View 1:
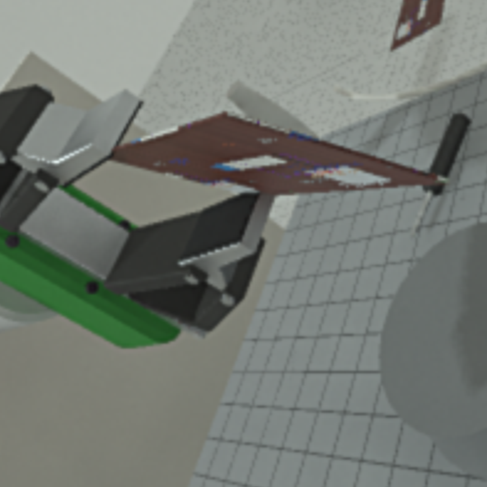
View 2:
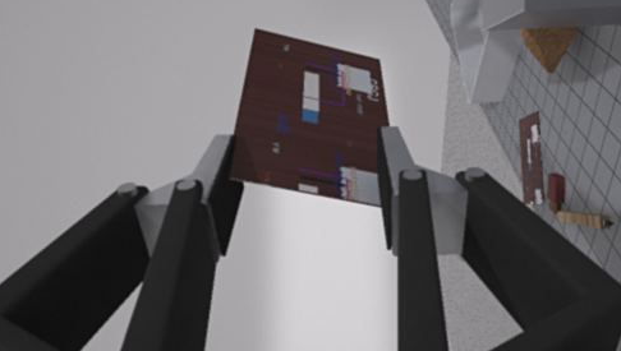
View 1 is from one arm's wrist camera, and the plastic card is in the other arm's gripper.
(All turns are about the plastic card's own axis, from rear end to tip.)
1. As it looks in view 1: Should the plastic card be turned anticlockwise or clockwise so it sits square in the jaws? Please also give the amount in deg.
clockwise, 19°

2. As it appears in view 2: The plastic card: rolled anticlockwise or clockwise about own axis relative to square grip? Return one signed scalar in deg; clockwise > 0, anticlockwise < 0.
+19

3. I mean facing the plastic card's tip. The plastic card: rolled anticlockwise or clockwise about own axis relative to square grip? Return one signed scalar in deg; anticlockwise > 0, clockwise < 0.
+19
